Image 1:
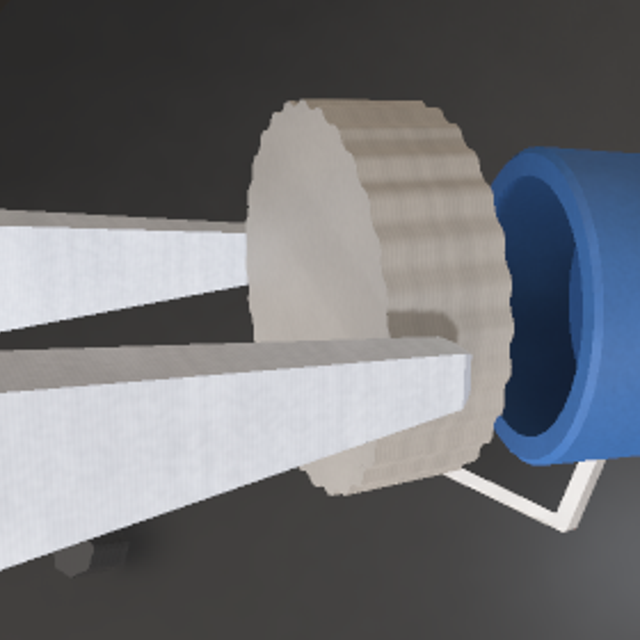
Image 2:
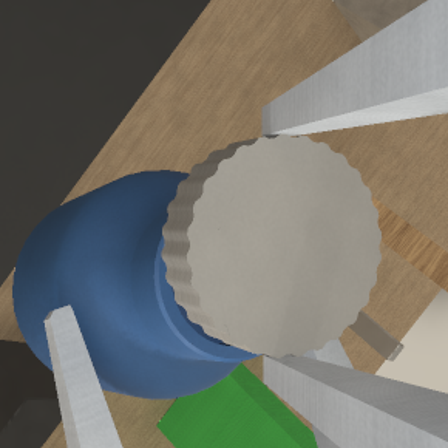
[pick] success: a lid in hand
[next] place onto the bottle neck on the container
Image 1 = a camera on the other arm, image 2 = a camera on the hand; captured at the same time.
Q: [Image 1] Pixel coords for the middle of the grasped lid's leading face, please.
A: x=421, y=287
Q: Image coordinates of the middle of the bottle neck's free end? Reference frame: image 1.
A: x=524, y=305
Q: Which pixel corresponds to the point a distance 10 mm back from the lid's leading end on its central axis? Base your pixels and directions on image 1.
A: x=342, y=296
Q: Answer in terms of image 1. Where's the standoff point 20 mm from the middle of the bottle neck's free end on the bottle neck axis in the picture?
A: x=363, y=308
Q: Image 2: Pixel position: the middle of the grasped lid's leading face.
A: x=260, y=243
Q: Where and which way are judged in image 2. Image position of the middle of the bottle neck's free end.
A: x=235, y=275
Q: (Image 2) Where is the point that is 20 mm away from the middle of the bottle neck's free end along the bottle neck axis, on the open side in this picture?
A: x=281, y=270
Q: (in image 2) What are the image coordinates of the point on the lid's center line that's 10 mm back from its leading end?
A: x=282, y=245
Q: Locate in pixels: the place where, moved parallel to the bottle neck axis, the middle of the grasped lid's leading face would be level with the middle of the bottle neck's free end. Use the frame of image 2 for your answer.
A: x=236, y=247
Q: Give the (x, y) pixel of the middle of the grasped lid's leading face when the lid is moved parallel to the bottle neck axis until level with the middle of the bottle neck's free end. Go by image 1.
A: x=505, y=287
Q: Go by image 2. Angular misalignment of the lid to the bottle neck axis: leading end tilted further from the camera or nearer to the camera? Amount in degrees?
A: Further, 4.4°
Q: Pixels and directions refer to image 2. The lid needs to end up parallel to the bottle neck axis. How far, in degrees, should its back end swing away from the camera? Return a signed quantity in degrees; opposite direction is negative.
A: +4.4
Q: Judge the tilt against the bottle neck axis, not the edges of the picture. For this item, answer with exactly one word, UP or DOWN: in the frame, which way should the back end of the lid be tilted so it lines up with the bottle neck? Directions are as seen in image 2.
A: UP
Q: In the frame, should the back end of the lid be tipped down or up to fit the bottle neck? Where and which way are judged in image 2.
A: up
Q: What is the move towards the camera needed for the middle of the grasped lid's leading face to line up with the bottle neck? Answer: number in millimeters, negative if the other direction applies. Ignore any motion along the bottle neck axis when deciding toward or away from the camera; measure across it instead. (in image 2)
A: +1
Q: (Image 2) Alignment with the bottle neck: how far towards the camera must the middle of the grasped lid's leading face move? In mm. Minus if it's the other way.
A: +1
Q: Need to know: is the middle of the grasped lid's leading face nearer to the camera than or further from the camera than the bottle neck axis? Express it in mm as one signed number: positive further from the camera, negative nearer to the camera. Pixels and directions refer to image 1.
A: +6
